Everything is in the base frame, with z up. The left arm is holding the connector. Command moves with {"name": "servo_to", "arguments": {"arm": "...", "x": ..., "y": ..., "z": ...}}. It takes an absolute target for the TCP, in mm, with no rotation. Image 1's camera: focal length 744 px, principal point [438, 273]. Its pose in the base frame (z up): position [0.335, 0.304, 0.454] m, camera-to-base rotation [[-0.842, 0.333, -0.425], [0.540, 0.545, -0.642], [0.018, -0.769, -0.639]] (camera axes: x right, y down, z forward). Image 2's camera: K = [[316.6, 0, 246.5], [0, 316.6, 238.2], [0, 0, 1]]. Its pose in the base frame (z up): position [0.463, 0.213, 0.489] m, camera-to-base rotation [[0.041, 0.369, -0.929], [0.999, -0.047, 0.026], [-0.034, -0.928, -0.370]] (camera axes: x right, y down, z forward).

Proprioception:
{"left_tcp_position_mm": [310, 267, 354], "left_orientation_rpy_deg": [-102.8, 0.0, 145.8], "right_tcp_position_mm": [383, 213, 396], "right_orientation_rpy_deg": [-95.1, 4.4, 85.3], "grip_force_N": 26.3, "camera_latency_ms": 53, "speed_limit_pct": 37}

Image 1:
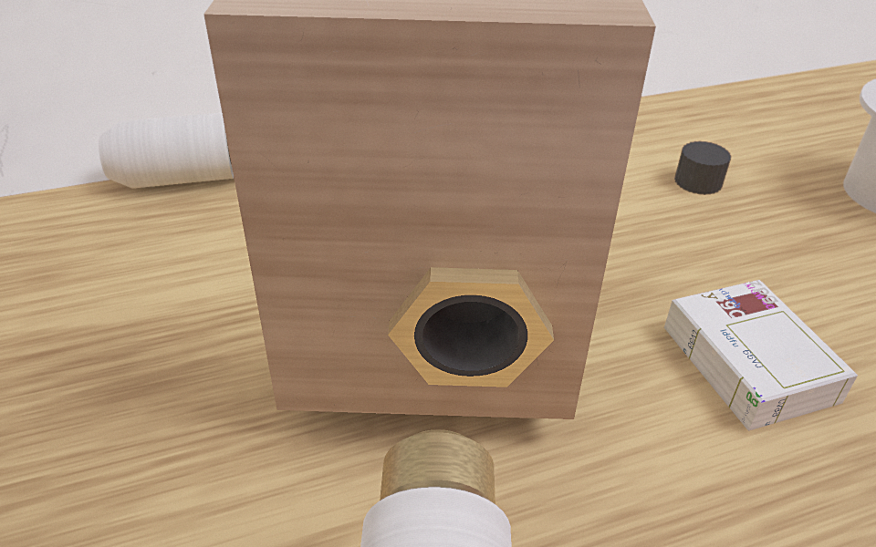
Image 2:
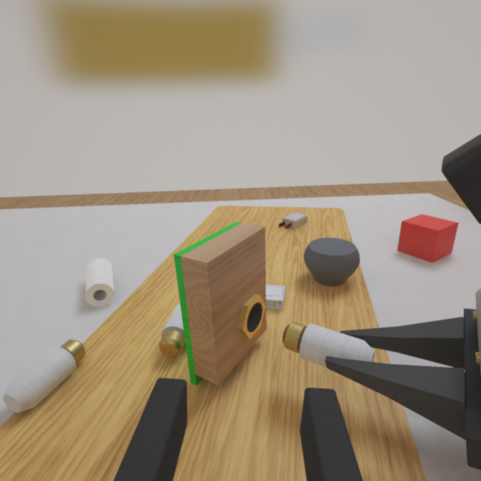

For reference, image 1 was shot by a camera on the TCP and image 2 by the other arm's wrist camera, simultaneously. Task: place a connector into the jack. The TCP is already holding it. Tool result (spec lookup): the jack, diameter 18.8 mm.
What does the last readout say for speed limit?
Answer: 37%
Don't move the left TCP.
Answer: {"name": "servo_to", "arguments": {"arm": "left", "x": 310, "y": 267, "z": 354}}
